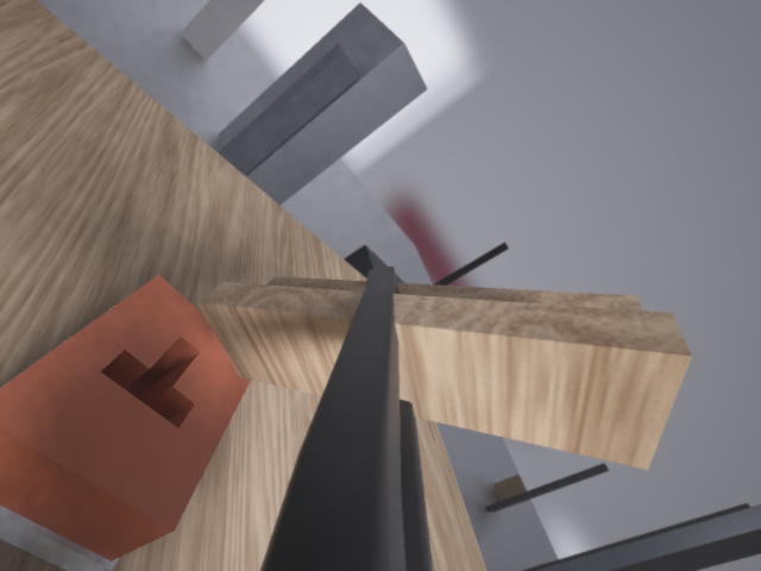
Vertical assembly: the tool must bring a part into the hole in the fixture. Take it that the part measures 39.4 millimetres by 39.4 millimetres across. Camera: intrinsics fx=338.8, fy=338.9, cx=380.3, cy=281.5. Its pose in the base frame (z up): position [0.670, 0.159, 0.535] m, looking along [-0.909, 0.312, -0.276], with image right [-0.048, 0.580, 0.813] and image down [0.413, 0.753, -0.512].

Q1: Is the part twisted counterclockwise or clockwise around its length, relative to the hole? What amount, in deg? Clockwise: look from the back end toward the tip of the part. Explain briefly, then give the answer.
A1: Across its tip, its midline runs from [234, 273] to [269, 345]
Matched to the hole, that would run from [234, 273] to [269, 345]
So it's rolled about 0°
Final answer: 0°

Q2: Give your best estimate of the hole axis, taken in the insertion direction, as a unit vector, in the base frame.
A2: [0.00, 0.00, -1.00]

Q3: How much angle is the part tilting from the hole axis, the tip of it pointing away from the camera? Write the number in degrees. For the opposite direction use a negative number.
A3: +18

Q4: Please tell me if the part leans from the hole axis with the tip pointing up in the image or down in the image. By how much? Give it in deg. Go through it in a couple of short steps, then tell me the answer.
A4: Tip at [253, 312]
50 mm back along its center line: [353, 323]
If it were straight, that would be at [342, 250]
The difference has a component of 63.5 px down in the image
At about 2.58 px/mm, that's 63.5 / 2.58 = 24.6 mm
Its back end leans asin(24.6 / 50) = 29° that way, so its tip points up in the image
Final answer: Up, 29°

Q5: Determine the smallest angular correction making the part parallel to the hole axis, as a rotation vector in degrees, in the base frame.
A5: [26, -22, 0]

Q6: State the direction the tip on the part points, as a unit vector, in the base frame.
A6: [-0.36, -0.43, -0.83]
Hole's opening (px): [168, 369]
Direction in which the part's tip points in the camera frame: [-0.91, -0.05, 0.42]
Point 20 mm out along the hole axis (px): [196, 350]
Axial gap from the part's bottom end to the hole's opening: 57.1 mm
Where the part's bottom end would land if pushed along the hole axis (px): [169, 369]
